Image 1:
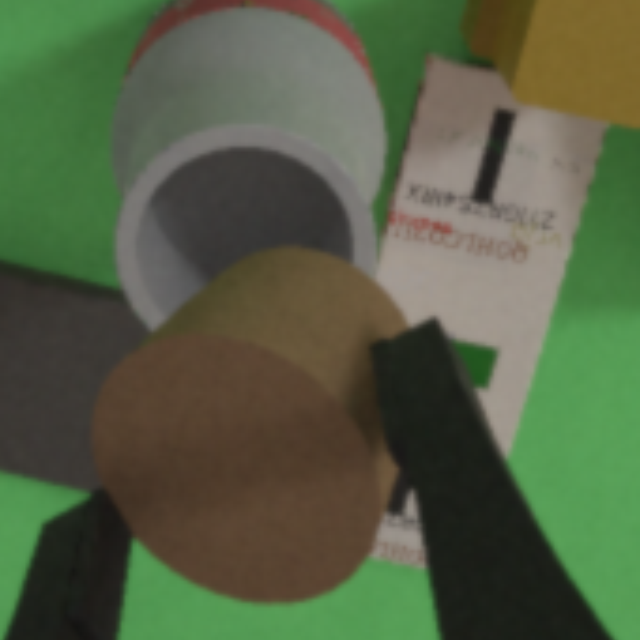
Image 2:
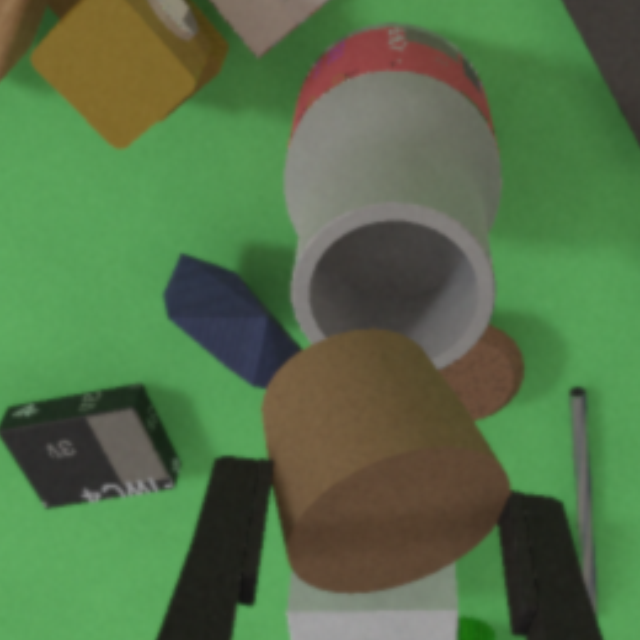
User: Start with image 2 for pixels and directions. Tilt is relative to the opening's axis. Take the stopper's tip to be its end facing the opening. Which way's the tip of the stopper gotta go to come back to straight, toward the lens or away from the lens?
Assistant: Away
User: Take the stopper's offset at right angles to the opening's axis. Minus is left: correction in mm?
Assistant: 7.2 mm
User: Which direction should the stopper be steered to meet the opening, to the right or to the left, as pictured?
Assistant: It should be steered to the right.
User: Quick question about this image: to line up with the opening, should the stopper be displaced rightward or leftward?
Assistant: It should be displaced rightward.
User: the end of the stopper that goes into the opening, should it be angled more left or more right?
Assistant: right
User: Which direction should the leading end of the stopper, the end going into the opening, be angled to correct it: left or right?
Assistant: right
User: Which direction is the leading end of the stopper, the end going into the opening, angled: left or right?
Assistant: left
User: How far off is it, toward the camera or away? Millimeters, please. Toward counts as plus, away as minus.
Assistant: +3.7 mm
